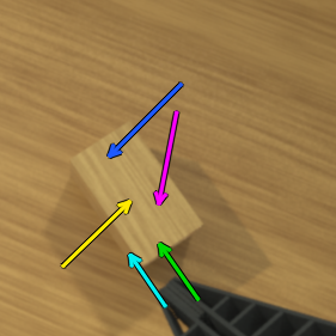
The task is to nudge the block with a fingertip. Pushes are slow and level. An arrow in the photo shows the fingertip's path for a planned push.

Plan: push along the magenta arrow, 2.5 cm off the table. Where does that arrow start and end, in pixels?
From (176, 112) to (158, 203)

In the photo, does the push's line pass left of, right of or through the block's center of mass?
Right of it

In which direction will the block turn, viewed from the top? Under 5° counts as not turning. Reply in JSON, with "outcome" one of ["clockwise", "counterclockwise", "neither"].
{"outcome": "clockwise"}
